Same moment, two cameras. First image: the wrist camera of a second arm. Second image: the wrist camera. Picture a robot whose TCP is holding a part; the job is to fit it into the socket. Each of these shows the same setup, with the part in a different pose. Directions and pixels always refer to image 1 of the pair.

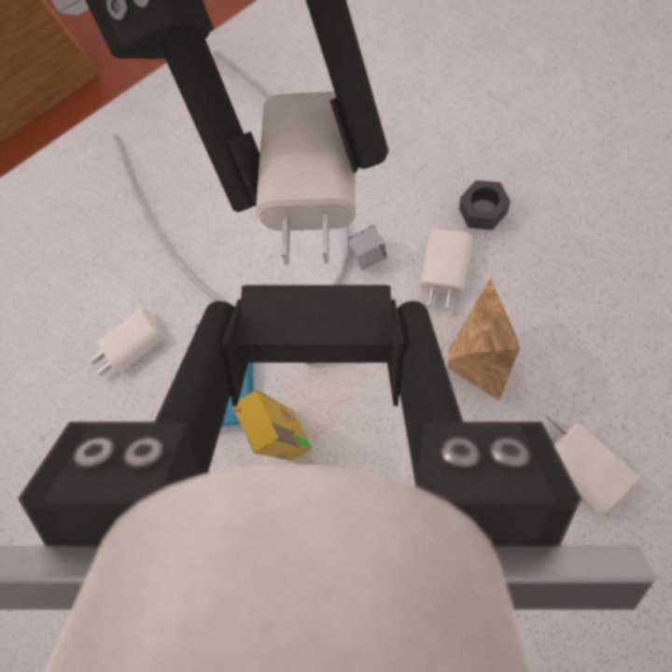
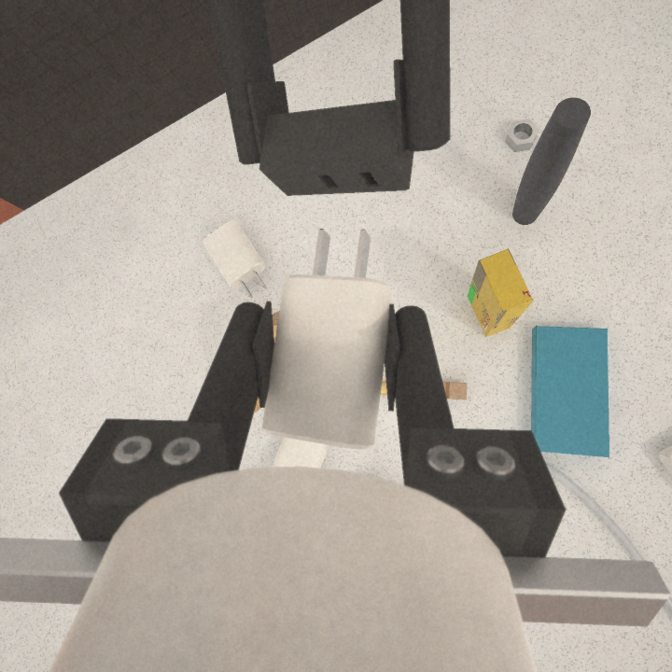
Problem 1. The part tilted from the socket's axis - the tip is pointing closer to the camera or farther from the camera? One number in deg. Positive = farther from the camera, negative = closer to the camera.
0
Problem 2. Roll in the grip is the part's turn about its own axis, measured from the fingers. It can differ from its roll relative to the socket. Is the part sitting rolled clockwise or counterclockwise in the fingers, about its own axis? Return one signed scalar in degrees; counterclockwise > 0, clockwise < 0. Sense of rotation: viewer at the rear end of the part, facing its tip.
17
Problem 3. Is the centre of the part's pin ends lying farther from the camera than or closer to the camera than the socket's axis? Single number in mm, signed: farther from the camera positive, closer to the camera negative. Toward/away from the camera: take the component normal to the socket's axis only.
4.1

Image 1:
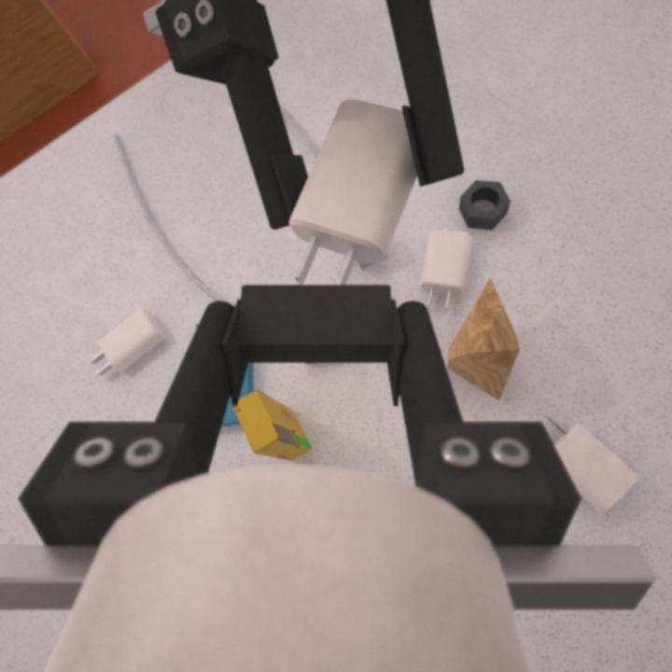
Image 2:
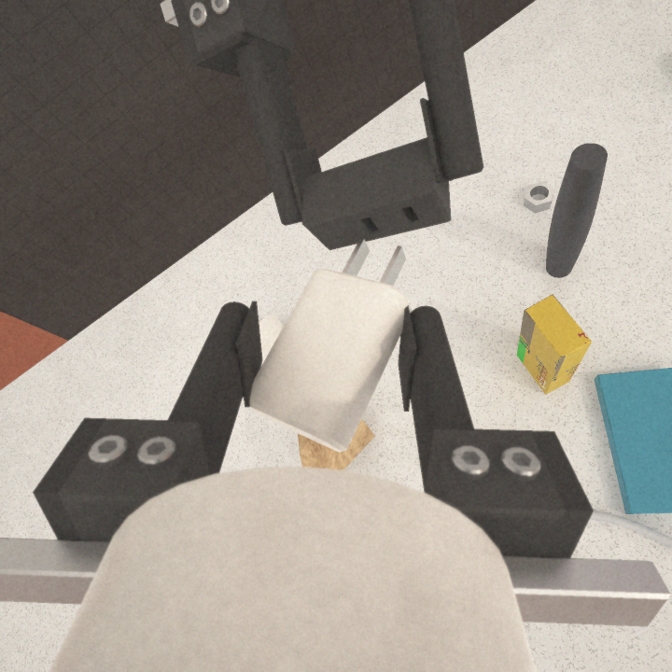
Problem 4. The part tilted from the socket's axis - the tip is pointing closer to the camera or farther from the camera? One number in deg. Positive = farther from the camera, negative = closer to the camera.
12
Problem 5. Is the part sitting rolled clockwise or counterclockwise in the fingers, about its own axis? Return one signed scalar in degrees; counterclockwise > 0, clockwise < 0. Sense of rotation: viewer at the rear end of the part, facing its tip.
20
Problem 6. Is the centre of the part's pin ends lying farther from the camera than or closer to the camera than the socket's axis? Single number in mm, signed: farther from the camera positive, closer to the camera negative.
5.3
